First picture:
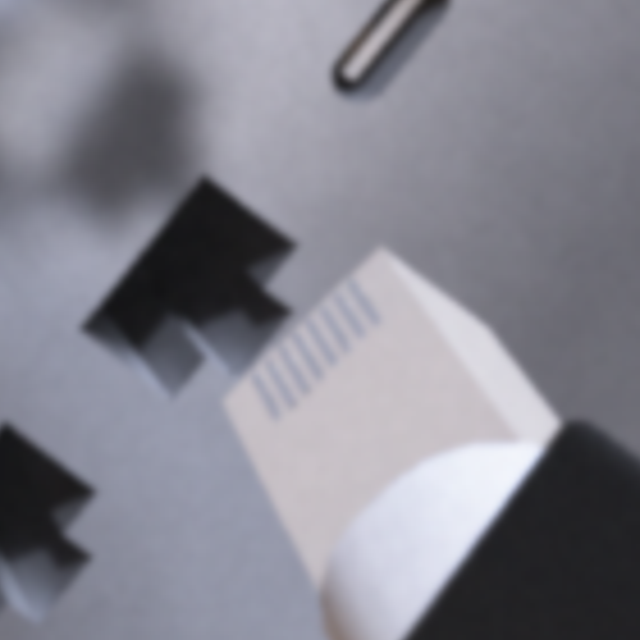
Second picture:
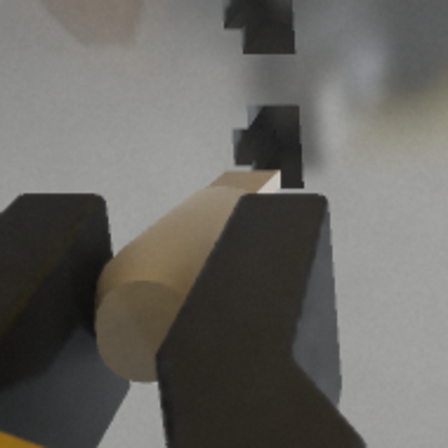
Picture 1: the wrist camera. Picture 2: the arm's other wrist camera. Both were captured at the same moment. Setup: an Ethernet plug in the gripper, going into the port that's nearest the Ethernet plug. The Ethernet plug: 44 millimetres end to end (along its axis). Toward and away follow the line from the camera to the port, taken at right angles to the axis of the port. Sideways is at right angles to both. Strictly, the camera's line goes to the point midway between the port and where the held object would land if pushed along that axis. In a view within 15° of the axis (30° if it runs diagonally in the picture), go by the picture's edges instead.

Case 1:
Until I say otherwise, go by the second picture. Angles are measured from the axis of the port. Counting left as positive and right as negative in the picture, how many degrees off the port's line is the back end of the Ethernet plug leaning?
5°

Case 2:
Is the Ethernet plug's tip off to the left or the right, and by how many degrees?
The right, 5°

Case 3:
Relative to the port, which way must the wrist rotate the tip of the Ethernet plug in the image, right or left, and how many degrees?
Left, 5 degrees

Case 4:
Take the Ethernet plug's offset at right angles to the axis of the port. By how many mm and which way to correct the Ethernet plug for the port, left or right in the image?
2.3 mm left

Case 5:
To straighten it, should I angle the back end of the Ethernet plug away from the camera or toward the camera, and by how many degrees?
Away from the camera, 8 degrees

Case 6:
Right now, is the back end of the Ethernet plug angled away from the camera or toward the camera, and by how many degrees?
Toward the camera, 8 degrees

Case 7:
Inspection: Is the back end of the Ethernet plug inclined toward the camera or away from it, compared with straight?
The back end is inclined 8° toward the camera.

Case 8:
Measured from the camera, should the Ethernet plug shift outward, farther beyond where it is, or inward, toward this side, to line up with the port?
Inward

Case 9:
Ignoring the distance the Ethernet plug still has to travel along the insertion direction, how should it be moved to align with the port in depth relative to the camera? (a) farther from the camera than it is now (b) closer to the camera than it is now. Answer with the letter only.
b

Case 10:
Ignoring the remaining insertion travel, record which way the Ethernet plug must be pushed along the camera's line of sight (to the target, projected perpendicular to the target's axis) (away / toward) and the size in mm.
Toward, 3.1 mm
